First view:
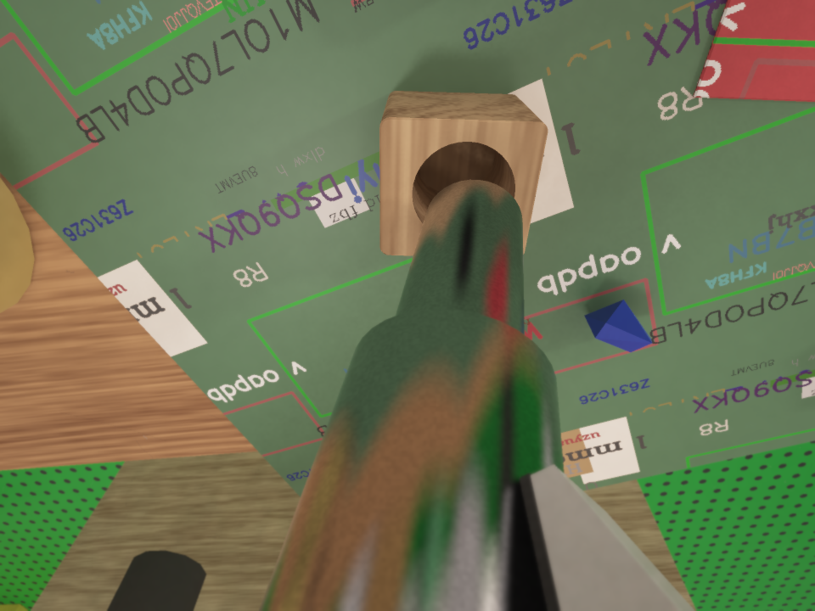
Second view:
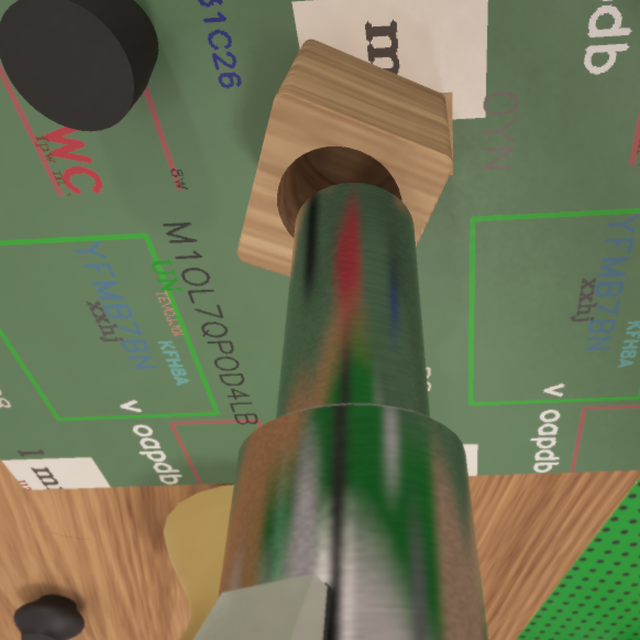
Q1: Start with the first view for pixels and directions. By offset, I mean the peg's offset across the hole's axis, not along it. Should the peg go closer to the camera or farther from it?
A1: Closer

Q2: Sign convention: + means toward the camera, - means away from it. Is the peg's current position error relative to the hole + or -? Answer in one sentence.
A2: The error is -.

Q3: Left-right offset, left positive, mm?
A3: -1 mm

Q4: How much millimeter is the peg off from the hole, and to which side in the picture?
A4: 1 mm to the right

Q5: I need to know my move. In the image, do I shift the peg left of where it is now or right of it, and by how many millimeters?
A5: Left of it, 1 mm

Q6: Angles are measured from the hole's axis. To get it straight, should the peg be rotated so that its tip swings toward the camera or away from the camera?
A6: Away from the camera

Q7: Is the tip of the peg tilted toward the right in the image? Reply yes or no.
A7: yes

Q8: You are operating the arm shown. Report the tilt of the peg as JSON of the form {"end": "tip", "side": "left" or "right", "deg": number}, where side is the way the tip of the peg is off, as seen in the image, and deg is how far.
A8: {"end": "tip", "side": "right", "deg": 11}
